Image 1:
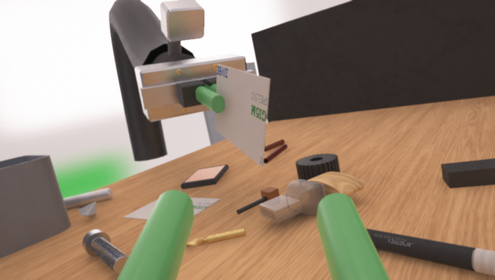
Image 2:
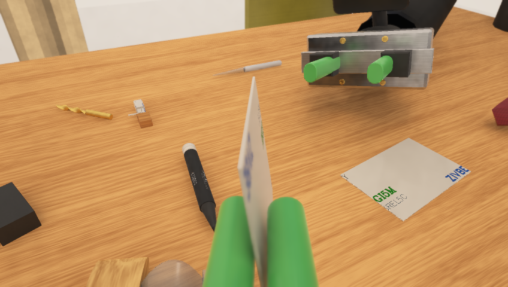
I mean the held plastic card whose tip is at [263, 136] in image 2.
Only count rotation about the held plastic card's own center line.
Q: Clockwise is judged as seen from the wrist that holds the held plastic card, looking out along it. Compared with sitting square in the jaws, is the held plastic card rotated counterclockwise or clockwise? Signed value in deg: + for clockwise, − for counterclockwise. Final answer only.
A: -9

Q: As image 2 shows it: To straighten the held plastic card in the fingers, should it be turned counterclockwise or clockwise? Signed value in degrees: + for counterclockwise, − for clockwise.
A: -9

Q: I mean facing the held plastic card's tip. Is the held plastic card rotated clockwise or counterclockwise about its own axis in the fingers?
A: Clockwise

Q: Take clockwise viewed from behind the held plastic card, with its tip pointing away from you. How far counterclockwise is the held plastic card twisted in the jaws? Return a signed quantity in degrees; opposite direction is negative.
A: 9
